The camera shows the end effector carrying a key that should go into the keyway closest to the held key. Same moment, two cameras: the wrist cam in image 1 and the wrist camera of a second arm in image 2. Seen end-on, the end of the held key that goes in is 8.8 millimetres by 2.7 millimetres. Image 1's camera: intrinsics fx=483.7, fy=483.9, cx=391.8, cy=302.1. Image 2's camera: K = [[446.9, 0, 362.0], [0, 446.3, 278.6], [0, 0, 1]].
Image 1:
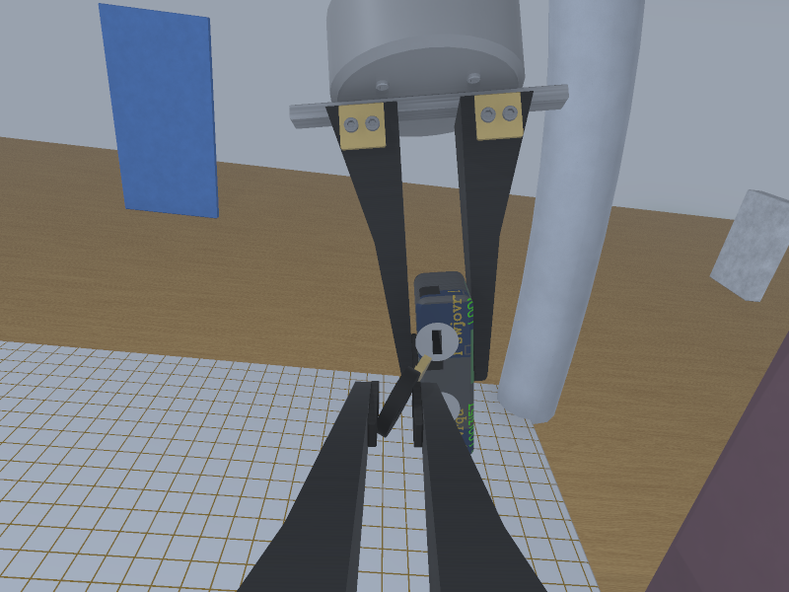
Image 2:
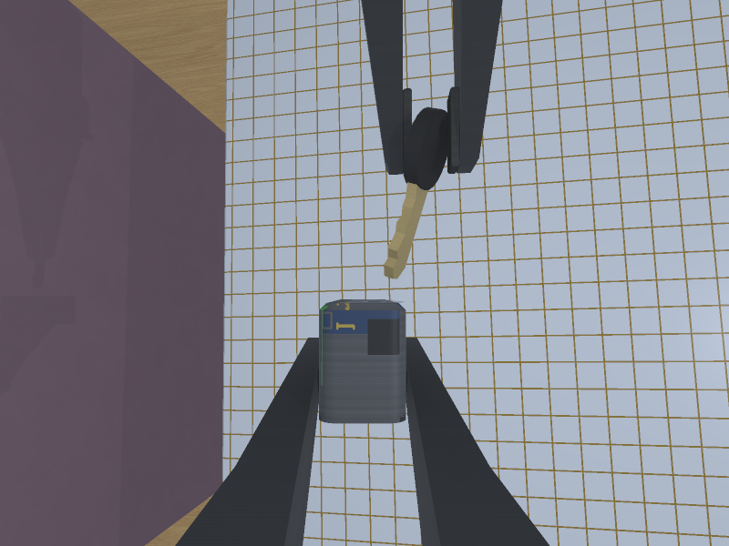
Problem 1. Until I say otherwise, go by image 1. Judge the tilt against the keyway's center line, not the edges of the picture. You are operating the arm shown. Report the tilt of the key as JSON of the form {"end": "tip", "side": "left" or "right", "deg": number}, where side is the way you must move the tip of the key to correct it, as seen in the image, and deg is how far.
{"end": "tip", "side": "left", "deg": 15}

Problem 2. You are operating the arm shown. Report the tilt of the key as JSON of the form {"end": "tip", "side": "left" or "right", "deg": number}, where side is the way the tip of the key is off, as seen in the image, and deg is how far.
{"end": "tip", "side": "right", "deg": 15}

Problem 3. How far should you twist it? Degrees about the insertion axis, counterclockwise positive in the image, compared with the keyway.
+27

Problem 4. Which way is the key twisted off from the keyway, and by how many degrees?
Clockwise, 27°

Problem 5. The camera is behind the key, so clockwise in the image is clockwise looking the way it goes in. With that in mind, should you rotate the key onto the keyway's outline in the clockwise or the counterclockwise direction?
Rotate it in the counterclockwise direction.

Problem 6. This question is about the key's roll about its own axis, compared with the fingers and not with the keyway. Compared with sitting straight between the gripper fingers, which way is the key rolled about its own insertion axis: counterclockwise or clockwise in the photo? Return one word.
clockwise

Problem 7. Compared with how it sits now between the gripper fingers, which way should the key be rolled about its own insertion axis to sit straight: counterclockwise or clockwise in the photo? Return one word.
counterclockwise

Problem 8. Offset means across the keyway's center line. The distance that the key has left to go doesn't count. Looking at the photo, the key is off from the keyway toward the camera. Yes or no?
No

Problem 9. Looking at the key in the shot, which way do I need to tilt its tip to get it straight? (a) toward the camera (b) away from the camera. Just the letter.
a

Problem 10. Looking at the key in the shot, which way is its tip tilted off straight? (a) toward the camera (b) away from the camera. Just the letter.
b

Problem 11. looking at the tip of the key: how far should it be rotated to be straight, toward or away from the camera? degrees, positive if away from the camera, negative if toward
-13°

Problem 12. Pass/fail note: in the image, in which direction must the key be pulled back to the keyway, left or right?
Right

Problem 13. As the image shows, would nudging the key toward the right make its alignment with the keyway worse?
No

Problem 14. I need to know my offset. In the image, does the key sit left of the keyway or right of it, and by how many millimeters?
Left of it, 5 mm
